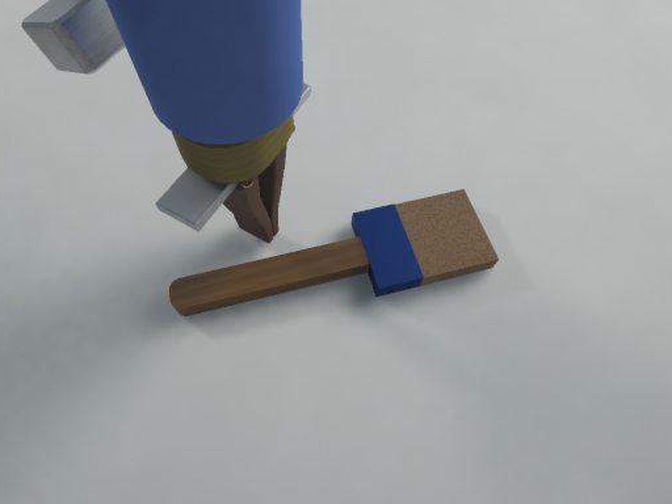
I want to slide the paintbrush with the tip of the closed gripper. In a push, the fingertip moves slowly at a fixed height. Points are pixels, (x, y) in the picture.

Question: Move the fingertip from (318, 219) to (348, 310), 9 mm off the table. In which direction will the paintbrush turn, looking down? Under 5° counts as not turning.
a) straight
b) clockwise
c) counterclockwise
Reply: c
